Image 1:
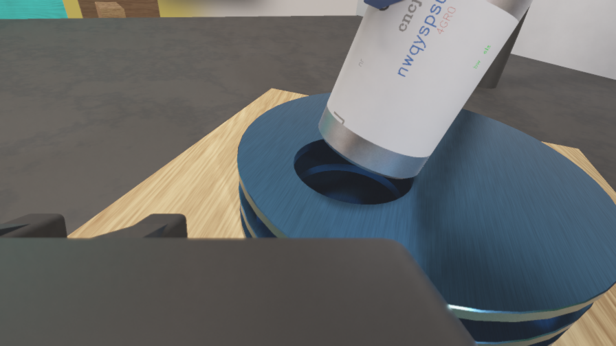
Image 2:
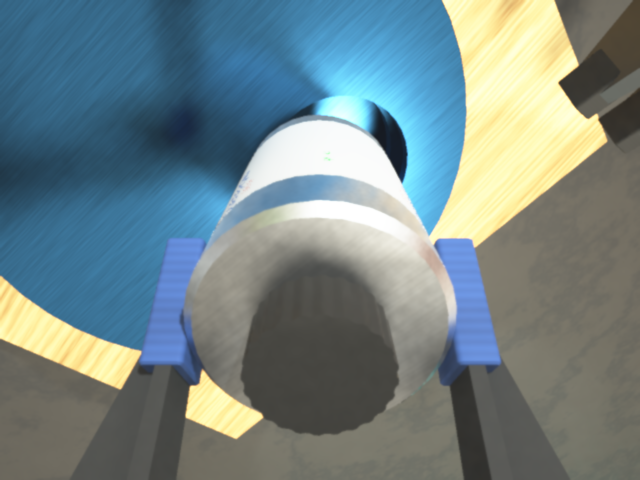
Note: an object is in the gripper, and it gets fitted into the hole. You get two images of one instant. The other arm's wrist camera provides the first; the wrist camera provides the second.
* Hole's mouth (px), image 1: (352, 165)
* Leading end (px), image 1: (367, 147)
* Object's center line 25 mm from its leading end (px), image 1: (392, 101)
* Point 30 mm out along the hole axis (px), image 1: (364, 107)
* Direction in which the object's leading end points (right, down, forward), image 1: [-0.35, 0.79, 0.50]
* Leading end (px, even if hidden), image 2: (320, 187)
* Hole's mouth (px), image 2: (338, 172)
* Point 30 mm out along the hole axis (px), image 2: (364, 207)
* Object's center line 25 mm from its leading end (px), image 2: (320, 212)
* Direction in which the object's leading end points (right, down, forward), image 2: [0.00, -0.44, 0.90]
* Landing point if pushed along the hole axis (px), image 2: (315, 179)
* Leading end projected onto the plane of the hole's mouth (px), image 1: (364, 159)

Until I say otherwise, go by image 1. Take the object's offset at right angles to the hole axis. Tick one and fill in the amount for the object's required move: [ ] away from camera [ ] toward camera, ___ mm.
Toward camera, 8.0 mm

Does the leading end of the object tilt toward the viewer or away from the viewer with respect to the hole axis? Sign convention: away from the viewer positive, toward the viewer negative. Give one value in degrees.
-6

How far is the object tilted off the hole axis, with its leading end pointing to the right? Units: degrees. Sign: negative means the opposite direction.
-15

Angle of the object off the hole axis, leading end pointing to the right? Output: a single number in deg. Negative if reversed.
-15

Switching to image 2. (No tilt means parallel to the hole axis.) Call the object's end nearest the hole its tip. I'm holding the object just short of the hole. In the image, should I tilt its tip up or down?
Up

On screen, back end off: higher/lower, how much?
Higher, 6°
